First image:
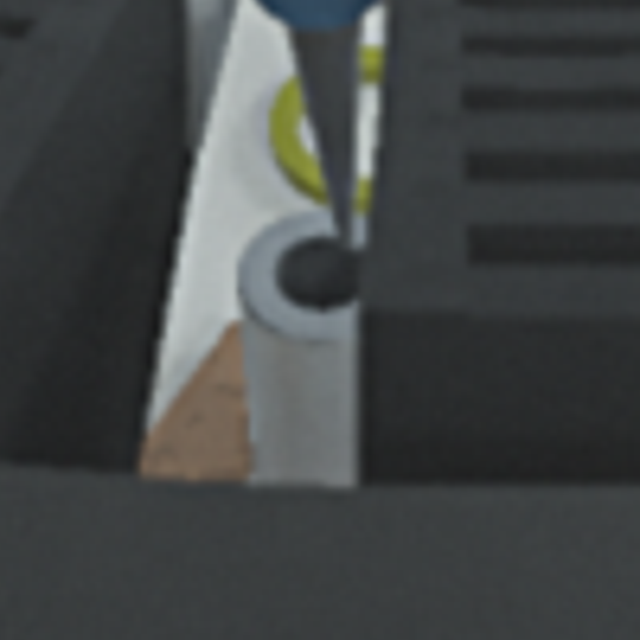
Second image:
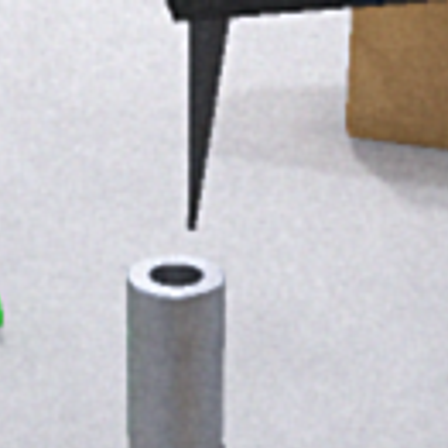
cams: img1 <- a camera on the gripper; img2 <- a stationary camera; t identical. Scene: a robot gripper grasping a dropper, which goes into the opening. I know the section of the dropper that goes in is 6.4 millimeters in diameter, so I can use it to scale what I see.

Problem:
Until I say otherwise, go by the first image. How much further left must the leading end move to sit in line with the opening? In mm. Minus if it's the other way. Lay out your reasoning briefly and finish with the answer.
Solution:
Leading end at (346, 244), opening at (322, 273)
Gap along the axis ≈ 6.4 mm
Pushed straight in, it lands at (348, 288)
Its miss has a component of 24.8 px right
Scale that way ≈ 12.06 px/mm
Offset = 24.8 / 12.06 = 2.1 mm
=> 2.1

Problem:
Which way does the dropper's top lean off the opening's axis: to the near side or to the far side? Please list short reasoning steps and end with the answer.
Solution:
If it were straight, the dropper would be seen about 37° from end-on
It's seen about 32° from end-on
Its top leans 37 - 32 = 5° to the near side, so its leading end points to the far side
=> near side

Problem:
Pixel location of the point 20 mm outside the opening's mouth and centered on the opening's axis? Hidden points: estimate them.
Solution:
(316, 125)

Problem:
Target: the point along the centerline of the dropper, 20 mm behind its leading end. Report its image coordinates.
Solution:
(332, 106)

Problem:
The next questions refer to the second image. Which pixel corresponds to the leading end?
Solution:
(191, 229)

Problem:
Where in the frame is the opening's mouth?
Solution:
(176, 275)

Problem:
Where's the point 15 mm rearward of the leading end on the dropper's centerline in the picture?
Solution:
(199, 130)

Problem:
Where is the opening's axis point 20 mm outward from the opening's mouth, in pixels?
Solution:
(176, 141)

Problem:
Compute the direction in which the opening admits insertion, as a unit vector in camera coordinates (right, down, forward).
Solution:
[-0.02, 0.80, 0.60]

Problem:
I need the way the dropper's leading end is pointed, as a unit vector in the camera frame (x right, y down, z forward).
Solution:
[-0.09, 0.76, 0.65]

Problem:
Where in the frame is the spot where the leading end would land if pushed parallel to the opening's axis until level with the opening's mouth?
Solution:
(191, 270)
